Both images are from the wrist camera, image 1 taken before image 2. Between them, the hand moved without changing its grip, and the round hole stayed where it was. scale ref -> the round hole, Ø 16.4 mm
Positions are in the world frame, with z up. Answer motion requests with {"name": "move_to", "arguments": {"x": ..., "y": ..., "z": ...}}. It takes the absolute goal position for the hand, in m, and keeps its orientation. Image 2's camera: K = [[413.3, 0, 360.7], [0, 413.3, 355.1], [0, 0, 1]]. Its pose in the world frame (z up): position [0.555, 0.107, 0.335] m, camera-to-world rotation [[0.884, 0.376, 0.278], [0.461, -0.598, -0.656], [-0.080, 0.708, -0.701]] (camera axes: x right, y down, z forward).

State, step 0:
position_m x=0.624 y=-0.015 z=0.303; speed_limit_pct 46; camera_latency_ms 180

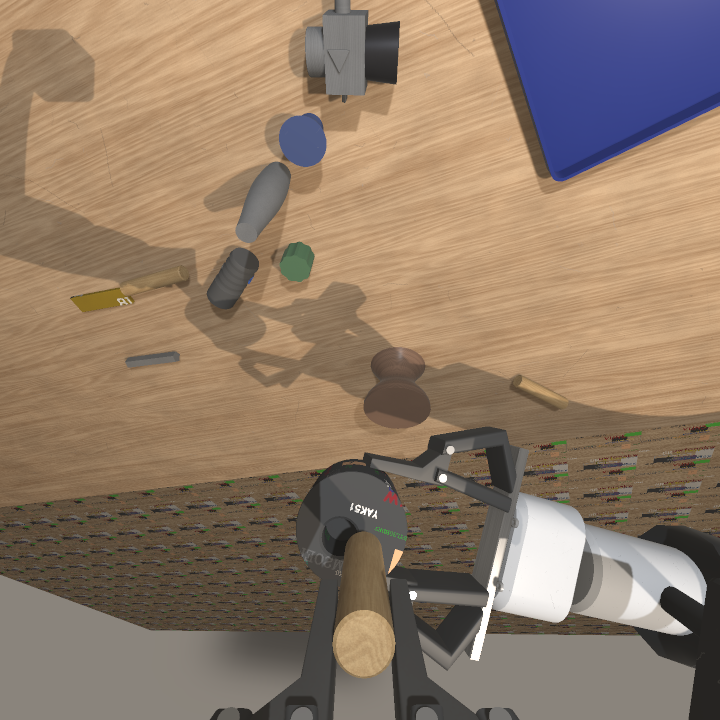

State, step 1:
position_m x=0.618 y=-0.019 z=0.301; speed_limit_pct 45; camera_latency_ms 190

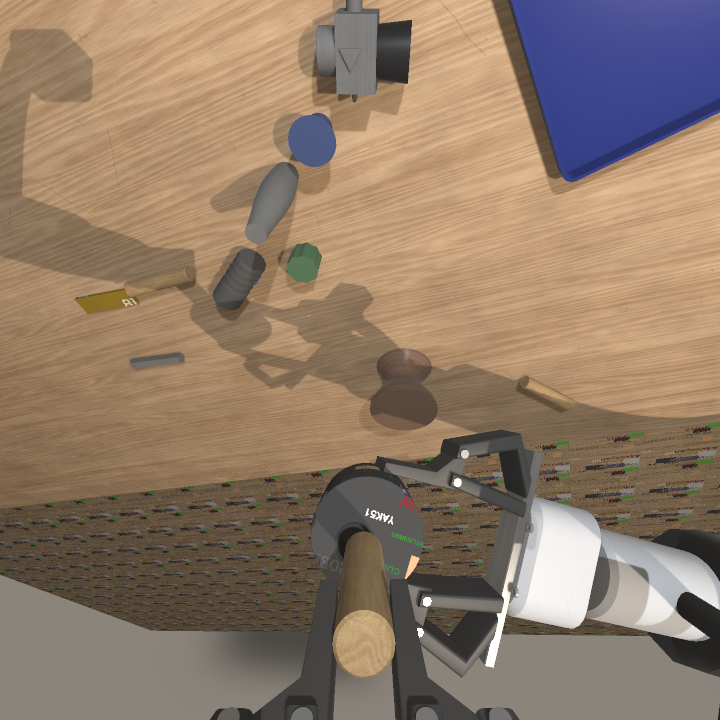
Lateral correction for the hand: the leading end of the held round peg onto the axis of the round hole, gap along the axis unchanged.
{"name": "move_to", "arguments": {"x": 0.615, "y": -0.021, "z": 0.301}}

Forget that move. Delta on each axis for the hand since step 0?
x=-0.006 y=-0.004 z=-0.002

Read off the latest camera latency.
190 ms
